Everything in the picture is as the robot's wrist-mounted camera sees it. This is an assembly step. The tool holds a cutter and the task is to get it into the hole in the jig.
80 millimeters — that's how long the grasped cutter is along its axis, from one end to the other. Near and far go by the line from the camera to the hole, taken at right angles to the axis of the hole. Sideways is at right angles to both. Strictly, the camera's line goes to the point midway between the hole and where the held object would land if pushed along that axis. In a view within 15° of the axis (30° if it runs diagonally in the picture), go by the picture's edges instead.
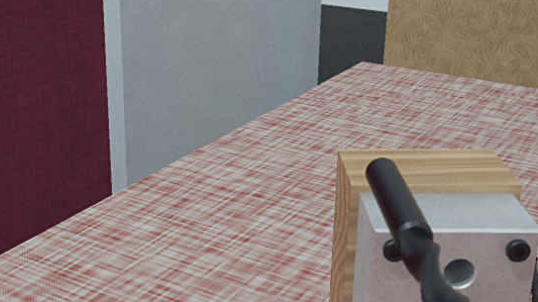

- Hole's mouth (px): (459, 273)
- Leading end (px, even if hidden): (380, 171)
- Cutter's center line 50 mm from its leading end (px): (432, 274)
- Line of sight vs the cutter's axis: 25 deg
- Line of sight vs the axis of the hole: 33 deg
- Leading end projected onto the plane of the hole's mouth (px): (375, 160)
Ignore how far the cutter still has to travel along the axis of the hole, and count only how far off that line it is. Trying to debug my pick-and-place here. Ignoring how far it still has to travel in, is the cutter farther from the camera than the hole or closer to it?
Closer
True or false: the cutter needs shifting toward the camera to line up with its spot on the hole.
False
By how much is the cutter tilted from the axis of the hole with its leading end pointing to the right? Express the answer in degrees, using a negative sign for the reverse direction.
0
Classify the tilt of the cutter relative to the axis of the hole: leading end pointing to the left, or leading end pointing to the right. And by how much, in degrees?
0 deg
